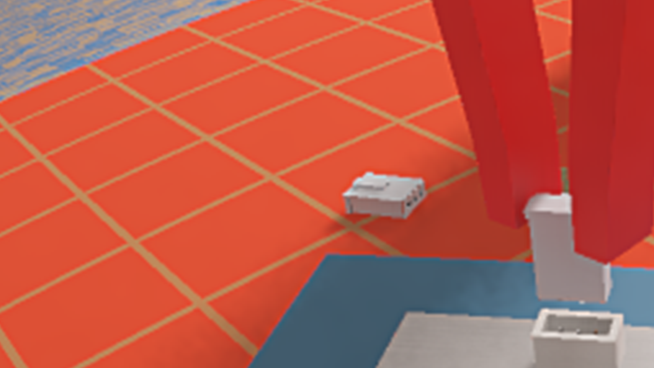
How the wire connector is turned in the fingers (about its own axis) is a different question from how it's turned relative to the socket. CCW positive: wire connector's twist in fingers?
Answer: +29°
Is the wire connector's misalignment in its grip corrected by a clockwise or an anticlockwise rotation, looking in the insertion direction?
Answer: Clockwise
